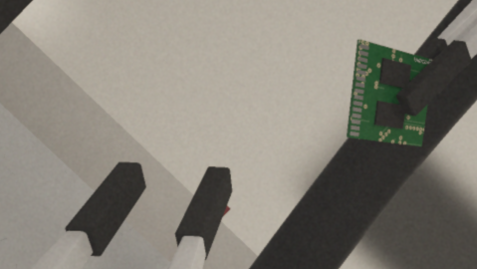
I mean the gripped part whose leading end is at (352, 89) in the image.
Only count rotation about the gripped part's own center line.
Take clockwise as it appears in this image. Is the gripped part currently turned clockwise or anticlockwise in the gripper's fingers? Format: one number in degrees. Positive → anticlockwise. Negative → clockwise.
+9
